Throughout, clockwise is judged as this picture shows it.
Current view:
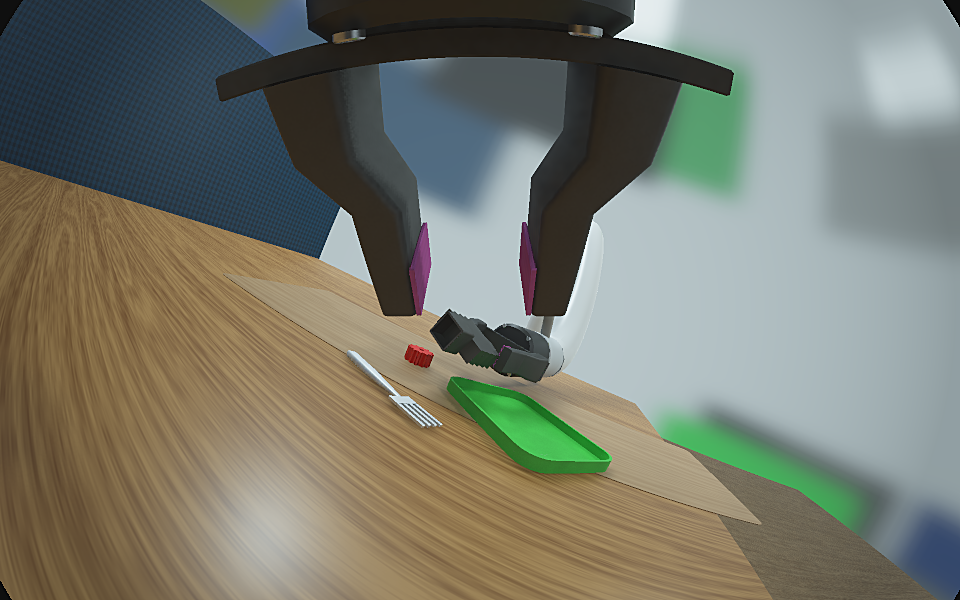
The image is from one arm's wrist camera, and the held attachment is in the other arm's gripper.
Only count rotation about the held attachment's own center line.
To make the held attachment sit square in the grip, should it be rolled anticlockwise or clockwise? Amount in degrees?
anticlockwise, 18°
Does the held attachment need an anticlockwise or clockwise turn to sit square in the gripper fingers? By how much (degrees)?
anticlockwise, 18°
